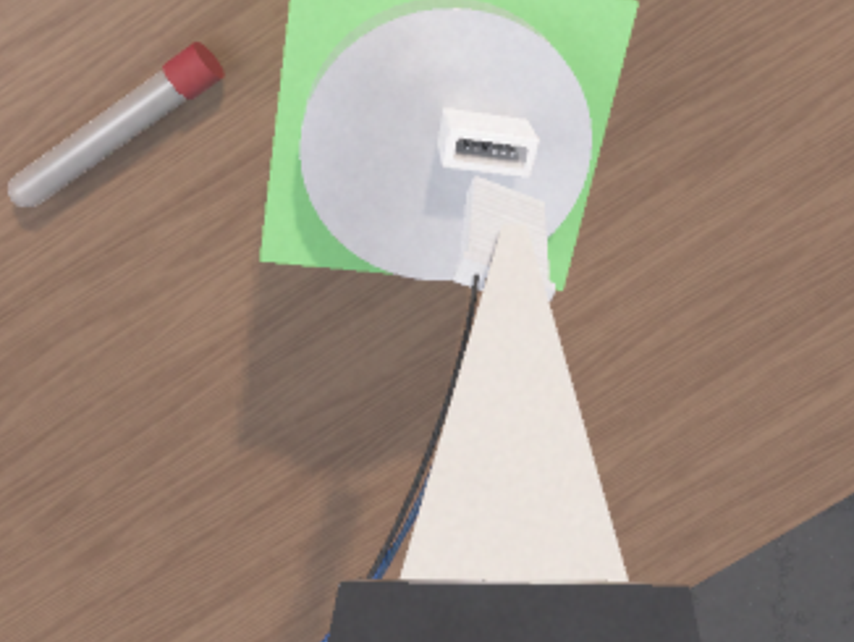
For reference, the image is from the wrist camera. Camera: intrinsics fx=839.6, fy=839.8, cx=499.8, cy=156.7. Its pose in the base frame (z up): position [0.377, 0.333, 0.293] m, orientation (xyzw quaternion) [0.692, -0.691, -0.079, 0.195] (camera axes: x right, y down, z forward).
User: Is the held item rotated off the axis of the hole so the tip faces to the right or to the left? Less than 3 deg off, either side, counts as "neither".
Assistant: Right

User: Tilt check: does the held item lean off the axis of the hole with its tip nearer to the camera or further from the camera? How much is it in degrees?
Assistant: Nearer, 1 deg

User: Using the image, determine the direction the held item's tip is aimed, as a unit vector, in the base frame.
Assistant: [0.09, -0.17, -0.98]

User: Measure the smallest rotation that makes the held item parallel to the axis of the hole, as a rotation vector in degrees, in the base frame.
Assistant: [10, 5, 0]

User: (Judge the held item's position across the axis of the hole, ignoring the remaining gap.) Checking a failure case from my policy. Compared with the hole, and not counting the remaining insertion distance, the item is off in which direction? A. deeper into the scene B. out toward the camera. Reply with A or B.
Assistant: A

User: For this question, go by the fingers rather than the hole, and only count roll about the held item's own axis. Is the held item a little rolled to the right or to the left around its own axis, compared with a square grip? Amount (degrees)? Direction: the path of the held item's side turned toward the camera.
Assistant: Right, 24 deg

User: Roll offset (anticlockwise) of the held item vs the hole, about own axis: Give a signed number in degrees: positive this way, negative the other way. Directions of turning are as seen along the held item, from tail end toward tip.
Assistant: -11

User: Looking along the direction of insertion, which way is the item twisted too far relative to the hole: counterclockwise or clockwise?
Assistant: clockwise

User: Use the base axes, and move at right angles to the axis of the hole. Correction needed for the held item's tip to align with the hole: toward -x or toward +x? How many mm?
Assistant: +x, 2 mm
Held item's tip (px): [505, 197]
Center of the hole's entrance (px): [491, 153]
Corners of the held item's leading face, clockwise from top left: [475, 174], [545, 201], [536, 219], [466, 193]
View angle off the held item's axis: 30 deg
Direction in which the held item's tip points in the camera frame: [0.02, -0.46, 0.89]
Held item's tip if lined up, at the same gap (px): [504, 186]
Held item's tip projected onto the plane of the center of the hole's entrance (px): [492, 164]
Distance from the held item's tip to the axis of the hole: 2 mm
